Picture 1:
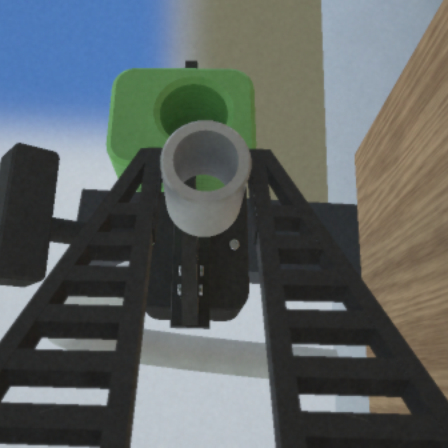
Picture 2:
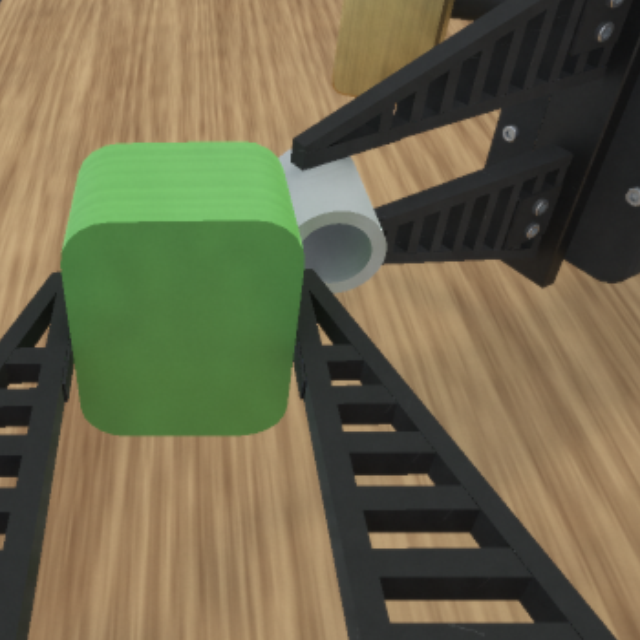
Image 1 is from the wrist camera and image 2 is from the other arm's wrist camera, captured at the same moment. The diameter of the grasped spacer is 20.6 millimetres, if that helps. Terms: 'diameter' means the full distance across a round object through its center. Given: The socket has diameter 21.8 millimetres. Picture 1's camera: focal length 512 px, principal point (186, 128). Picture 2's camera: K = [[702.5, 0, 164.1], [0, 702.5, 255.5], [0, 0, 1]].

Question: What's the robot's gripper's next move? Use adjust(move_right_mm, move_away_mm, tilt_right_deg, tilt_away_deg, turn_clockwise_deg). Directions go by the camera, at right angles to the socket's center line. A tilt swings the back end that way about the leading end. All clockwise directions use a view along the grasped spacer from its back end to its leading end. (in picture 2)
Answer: adjust(-30.4, -8.8, 0, 0, 0)
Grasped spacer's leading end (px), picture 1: (203, 199)
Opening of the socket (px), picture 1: (193, 110)
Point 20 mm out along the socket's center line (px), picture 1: (193, 77)
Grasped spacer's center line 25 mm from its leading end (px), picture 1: (205, 166)
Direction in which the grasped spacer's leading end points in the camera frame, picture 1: [0.01, 0.44, 0.90]
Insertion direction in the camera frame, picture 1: [0.02, 0.44, 0.90]
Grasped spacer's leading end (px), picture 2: (334, 254)
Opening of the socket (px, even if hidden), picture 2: (176, 265)
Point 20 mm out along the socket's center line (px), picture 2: (176, 207)
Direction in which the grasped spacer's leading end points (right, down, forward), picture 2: [-0.01, 0.60, -0.80]
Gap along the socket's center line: 7.3 mm
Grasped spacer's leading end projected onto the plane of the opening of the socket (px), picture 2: (341, 276)
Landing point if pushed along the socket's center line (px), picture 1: (203, 207)

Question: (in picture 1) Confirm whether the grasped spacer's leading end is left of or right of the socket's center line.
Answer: Right

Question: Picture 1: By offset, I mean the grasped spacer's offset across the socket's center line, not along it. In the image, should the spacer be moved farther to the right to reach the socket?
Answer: No
